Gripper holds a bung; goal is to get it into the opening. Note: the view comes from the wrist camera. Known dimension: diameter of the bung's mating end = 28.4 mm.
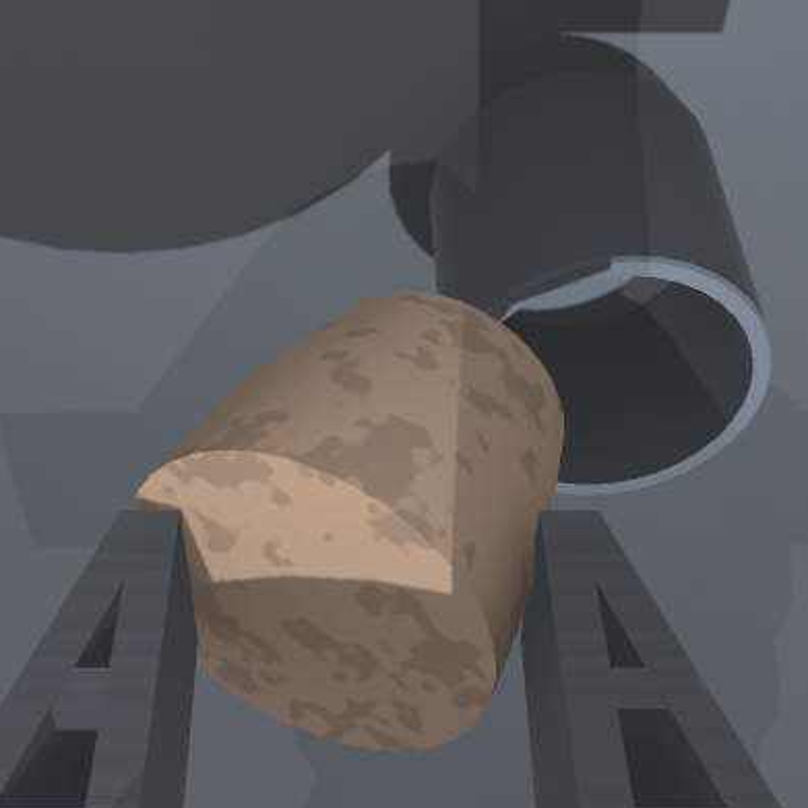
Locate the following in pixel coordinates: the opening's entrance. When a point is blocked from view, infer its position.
x=607, y=388

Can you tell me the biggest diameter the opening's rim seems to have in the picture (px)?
291 px

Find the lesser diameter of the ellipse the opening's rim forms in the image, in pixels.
203 px

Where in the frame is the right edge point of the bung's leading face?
x=563, y=417

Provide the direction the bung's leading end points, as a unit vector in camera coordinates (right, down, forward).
[0.42, -0.63, 0.65]

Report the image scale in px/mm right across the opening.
10.1

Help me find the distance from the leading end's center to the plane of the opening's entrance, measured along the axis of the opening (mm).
14.5 mm

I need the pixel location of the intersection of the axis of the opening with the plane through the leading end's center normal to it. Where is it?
x=628, y=496

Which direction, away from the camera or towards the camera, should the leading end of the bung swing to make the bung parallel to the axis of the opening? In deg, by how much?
Towards, 9 degrees

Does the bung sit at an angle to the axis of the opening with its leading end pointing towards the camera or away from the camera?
Away

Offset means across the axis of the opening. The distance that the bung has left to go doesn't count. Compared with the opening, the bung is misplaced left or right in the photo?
Left

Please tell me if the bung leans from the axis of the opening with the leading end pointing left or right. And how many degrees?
Right, 24 degrees

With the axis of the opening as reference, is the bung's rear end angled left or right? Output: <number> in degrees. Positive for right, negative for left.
-24

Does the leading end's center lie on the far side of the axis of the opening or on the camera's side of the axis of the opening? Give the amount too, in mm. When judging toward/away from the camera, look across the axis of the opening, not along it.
Camera's side, 15.5 mm
